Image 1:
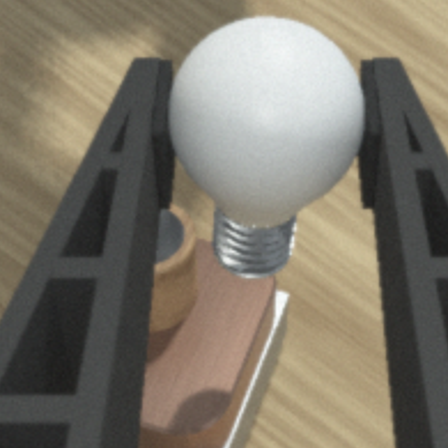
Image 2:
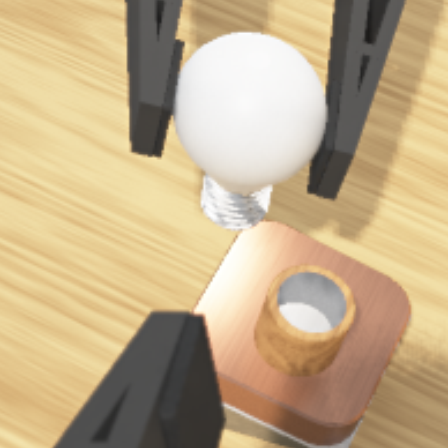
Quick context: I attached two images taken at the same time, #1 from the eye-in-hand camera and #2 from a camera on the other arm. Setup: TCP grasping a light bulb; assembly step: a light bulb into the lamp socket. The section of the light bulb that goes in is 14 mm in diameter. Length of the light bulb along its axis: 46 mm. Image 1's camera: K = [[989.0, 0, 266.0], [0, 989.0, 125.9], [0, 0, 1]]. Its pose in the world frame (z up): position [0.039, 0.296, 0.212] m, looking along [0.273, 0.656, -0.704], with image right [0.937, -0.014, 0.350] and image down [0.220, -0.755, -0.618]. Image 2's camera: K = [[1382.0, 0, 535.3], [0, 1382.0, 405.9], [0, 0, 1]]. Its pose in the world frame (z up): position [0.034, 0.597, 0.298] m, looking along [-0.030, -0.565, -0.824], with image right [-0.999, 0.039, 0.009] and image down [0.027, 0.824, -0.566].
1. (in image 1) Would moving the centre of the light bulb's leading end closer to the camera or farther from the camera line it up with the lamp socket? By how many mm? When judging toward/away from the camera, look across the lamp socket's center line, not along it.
farther, 14.7 mm
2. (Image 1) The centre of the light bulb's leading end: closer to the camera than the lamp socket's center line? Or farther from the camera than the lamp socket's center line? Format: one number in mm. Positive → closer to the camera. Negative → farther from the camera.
+14.7
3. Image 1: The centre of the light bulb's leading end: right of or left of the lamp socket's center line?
right
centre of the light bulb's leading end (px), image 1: (251, 249)
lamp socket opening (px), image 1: (143, 234)
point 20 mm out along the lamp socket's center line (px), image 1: (136, 158)
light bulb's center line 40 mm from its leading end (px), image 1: (271, 72)
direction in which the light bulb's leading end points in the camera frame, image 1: [-0.08, 0.73, 0.68]
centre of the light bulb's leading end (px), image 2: (234, 205)
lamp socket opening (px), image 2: (312, 301)
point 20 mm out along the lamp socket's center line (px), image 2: (332, 253)
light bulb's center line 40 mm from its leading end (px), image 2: (255, 81)
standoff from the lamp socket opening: 11.1 mm
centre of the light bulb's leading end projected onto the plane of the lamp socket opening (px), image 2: (226, 233)
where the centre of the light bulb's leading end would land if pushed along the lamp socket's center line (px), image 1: (251, 290)
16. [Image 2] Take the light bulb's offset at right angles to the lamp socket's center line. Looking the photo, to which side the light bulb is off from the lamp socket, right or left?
Left
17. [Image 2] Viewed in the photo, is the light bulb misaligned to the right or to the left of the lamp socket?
Left
